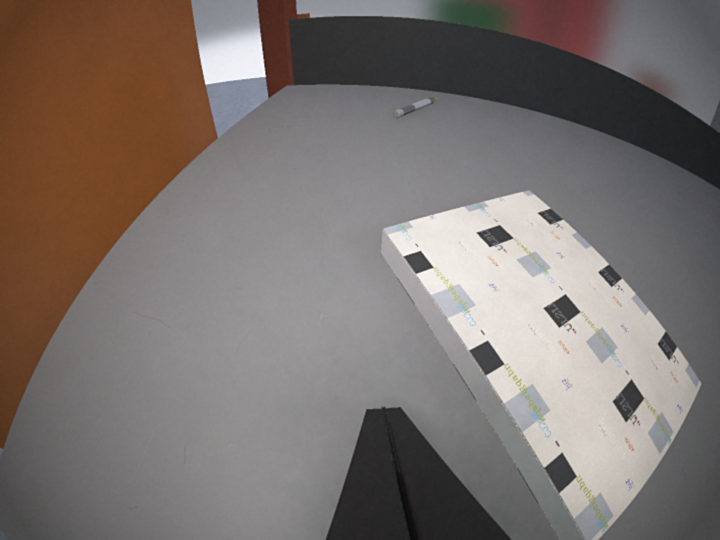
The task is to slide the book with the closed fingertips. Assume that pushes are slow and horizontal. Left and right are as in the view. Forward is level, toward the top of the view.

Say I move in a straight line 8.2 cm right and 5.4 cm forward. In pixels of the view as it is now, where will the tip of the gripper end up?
[531, 302]

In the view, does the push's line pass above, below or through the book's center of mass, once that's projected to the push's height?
Above it

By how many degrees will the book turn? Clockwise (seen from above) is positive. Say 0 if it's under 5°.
16
